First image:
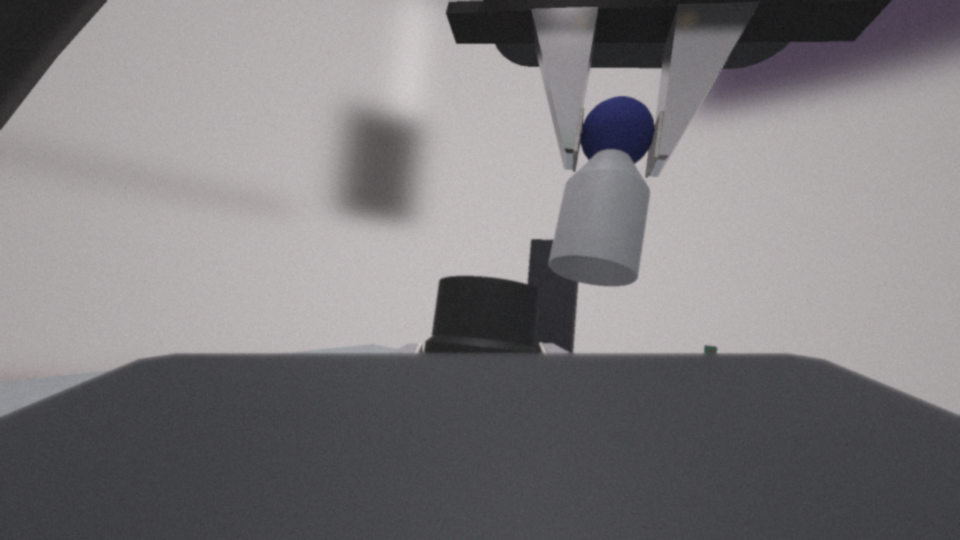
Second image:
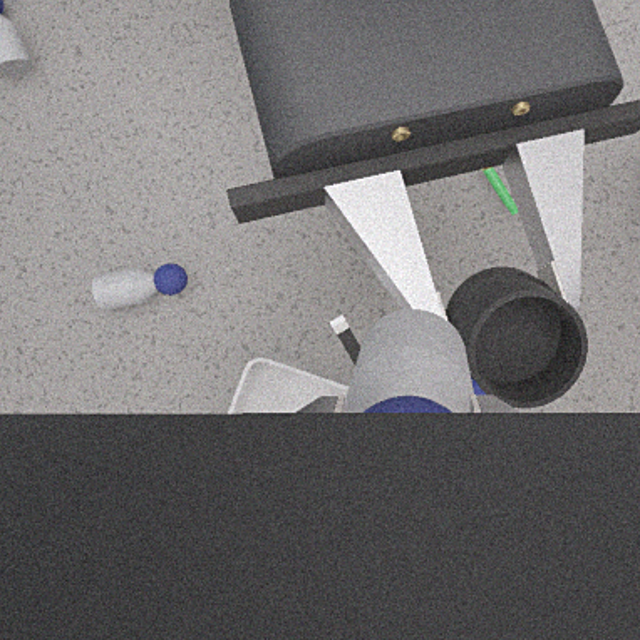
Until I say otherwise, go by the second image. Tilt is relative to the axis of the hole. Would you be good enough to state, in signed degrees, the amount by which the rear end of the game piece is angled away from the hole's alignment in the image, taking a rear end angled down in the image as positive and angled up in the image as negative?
+3.5°
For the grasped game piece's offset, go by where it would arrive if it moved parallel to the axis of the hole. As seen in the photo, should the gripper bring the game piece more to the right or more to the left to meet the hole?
It should bring it more to the right.
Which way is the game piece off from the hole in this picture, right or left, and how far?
Left, 29.0 mm
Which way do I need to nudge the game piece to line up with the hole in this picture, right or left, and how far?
Right, 29.0 mm
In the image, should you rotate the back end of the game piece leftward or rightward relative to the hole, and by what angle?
Rightward, 7.4°
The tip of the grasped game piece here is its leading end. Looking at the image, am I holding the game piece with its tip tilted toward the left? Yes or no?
No
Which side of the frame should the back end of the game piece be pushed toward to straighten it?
Right
